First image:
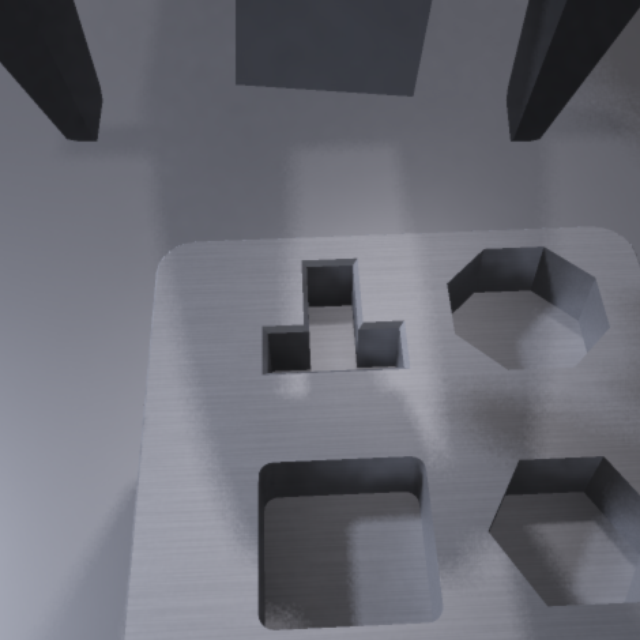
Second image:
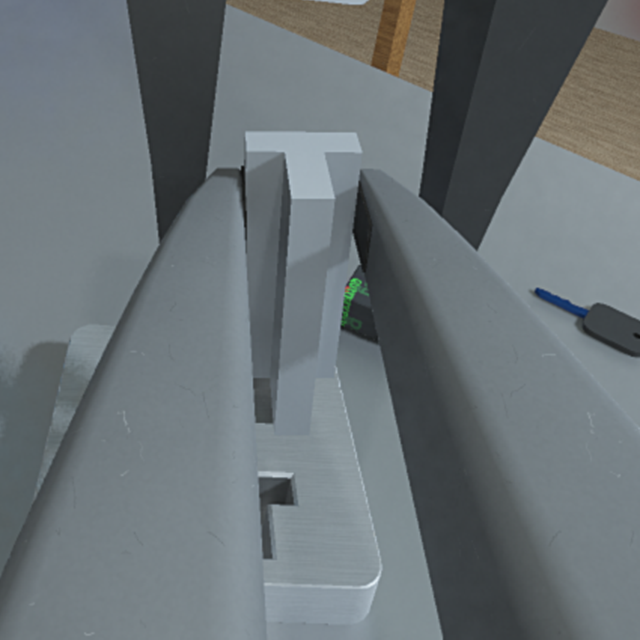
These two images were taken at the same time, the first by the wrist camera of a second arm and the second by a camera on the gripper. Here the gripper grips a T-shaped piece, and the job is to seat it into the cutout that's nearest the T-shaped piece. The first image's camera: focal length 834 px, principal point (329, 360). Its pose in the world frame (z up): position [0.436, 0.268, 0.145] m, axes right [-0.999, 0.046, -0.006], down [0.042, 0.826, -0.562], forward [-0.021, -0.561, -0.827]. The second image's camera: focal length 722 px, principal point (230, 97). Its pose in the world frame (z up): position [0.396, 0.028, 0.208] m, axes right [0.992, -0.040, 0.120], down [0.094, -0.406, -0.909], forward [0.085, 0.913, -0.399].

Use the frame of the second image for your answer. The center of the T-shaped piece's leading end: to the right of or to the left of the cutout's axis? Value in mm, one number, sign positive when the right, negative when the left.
2.7

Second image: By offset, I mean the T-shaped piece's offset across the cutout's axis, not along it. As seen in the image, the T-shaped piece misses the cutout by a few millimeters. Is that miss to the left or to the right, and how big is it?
To the right, 2.7 mm

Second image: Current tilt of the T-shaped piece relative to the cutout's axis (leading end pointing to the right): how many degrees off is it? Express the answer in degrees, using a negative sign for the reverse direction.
5

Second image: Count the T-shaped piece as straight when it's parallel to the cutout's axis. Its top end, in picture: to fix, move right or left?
right

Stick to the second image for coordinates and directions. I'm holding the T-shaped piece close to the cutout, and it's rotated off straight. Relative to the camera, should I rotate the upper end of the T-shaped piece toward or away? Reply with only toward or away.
away

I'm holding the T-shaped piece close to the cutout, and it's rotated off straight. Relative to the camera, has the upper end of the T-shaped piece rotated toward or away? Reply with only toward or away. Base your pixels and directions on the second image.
toward

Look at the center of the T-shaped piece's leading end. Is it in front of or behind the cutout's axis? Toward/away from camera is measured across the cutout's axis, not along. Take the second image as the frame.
In front

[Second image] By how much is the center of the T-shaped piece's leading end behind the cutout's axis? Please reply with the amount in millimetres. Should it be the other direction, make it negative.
-7.1

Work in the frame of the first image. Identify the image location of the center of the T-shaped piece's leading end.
(323, 42)

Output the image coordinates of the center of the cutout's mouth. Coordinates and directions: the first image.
(332, 312)

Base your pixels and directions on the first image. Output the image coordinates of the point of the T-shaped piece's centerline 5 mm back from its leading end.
(326, 9)

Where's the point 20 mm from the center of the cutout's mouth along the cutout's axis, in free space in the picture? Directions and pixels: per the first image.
(332, 243)

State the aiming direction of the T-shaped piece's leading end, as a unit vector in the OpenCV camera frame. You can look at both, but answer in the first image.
[-0.09, 0.63, 0.77]

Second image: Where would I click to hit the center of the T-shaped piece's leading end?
(287, 391)

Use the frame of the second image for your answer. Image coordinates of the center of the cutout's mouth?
(252, 512)

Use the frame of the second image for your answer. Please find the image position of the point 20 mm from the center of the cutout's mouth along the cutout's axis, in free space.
(262, 463)

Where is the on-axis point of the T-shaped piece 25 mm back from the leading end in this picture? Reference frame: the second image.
(293, 318)

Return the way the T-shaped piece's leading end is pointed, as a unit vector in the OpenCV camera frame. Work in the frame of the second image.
[-0.02, 0.88, 0.48]

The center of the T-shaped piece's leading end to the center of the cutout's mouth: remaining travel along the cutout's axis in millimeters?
54.8 mm

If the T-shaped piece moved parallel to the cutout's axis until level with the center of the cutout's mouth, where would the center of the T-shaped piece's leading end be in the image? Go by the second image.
(257, 537)

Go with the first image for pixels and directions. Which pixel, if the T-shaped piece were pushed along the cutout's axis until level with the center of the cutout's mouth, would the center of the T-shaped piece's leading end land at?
(326, 282)
